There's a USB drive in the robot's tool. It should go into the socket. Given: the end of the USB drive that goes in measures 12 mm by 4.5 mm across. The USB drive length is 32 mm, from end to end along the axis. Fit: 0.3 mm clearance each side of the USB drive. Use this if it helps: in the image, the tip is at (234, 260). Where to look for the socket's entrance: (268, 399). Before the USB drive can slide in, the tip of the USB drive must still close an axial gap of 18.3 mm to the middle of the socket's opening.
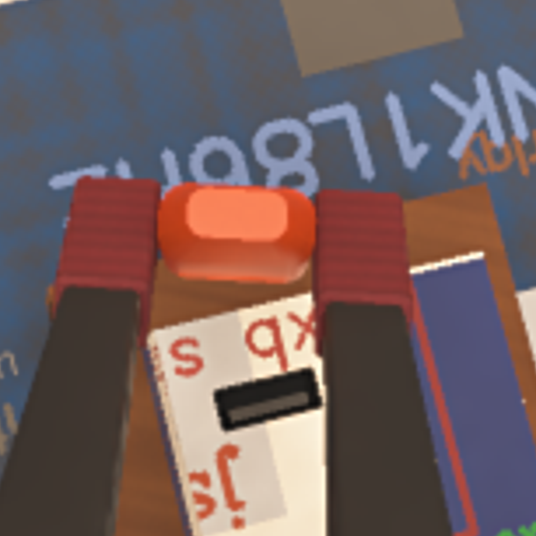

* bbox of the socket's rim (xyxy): [211, 365, 324, 433]
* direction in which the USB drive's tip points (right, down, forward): [0.03, 0.28, 0.96]
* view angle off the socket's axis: 7°
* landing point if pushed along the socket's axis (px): (219, 274)
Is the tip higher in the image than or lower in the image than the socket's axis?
higher
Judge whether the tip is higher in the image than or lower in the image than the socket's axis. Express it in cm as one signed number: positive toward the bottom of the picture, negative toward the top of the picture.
-1.47
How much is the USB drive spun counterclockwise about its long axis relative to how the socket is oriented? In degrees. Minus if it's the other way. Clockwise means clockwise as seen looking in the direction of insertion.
-17
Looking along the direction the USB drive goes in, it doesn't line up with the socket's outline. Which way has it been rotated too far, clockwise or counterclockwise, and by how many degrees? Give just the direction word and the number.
clockwise 17
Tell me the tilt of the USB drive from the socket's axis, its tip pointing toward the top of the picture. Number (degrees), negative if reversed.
-3
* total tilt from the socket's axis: 6°
